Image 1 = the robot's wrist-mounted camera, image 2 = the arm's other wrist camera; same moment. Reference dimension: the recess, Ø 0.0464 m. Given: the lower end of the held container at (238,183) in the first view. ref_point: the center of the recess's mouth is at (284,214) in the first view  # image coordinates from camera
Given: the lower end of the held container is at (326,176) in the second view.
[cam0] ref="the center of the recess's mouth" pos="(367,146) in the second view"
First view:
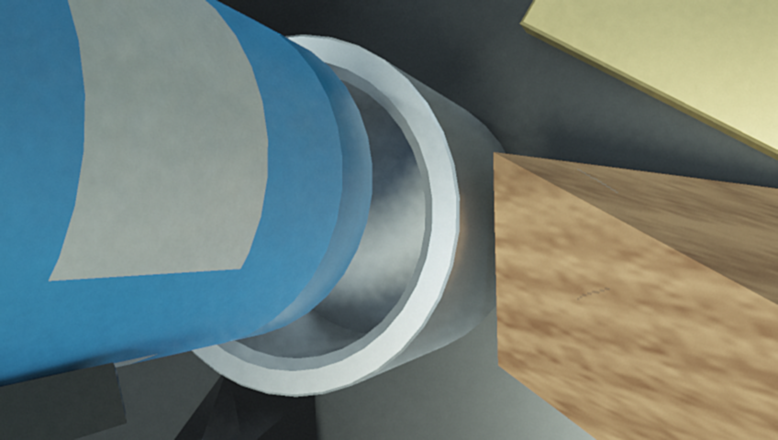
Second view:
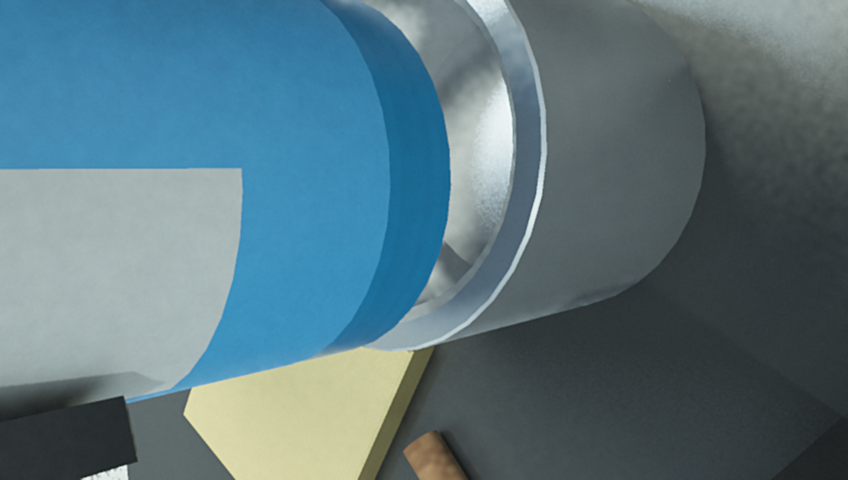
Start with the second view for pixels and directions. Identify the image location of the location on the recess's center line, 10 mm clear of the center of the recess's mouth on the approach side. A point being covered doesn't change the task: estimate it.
(313,145)

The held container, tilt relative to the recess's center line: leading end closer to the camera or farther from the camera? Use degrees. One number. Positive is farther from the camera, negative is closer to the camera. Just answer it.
0

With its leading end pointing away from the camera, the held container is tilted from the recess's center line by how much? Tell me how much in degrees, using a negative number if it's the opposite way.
0

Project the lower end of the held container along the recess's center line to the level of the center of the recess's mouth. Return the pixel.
(380,175)

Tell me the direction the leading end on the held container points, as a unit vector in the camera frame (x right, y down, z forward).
[0.66, -0.06, 0.75]

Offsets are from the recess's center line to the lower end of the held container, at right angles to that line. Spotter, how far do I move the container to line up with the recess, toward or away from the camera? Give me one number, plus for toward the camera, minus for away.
-2.4 mm

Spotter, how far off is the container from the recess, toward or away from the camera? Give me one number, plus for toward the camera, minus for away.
+2.4 mm

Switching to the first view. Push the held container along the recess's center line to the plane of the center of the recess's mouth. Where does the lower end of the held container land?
(272,188)

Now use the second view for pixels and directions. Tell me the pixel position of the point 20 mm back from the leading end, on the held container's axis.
(191,177)

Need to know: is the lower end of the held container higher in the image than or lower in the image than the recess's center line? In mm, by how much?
4.0 mm lower

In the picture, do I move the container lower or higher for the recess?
Move it higher in the picture.

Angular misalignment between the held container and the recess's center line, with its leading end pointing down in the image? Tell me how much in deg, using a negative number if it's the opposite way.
0

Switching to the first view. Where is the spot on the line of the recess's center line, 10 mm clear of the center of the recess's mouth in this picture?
(250,211)

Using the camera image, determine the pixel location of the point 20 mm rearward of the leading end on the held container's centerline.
(149,172)

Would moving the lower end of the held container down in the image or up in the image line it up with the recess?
down

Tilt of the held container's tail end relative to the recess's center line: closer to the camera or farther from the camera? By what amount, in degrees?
0°
